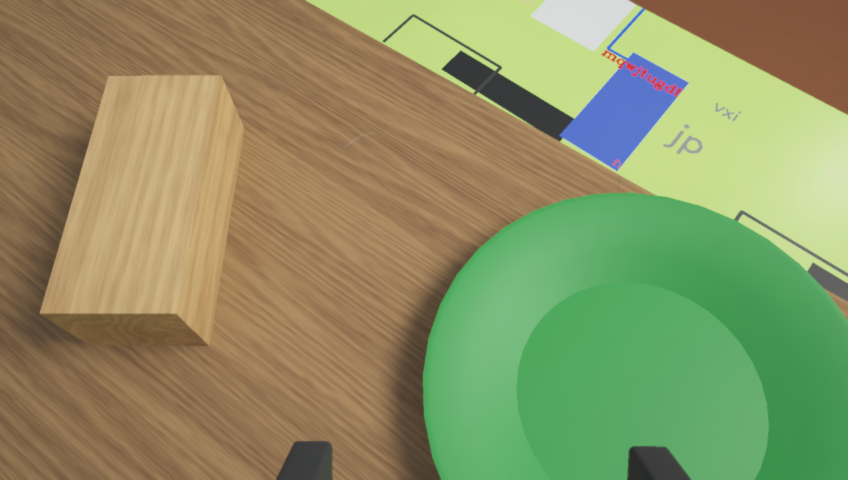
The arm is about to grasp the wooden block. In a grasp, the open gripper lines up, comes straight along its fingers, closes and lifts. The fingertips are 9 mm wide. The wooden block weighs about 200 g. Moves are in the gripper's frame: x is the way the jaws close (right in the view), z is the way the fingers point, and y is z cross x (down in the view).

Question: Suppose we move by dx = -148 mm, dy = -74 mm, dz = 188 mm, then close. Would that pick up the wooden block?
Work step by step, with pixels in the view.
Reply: Open fingertips: (101, 142) and (234, 143)
Their height above the table: 28 mm
Way in: clear.
The fingers overlap it by 23 mm from their tips.
Width at the pads: 56 mm
Once gripped, the pads press on it head-on.
Weight: about 200 g
Center of mass: (157, 206)
The pads can hold that.
Answer: Yes.
